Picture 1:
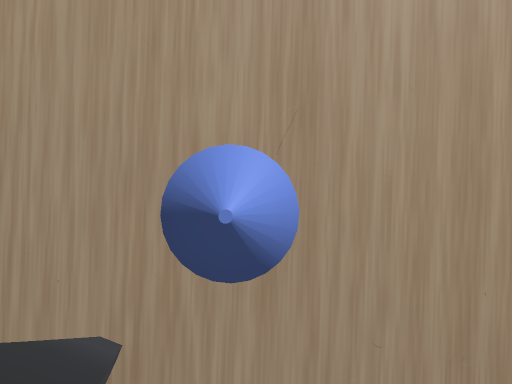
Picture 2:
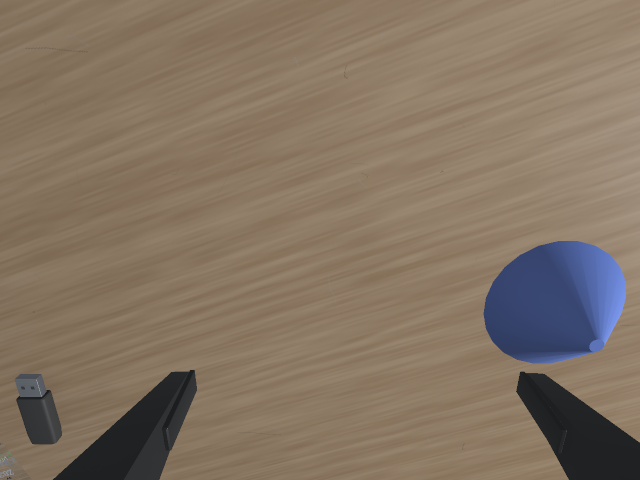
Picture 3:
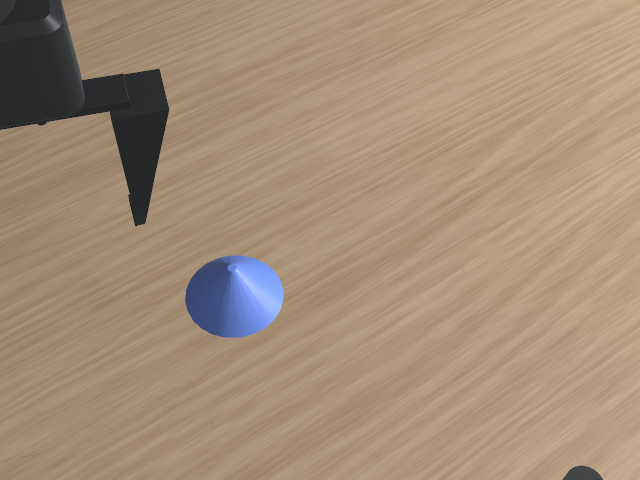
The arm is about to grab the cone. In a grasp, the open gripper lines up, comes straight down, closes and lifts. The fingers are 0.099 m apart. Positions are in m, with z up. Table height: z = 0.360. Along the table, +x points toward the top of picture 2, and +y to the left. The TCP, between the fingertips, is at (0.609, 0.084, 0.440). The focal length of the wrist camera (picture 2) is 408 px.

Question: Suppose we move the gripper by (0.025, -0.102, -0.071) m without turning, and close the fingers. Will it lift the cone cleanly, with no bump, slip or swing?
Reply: No
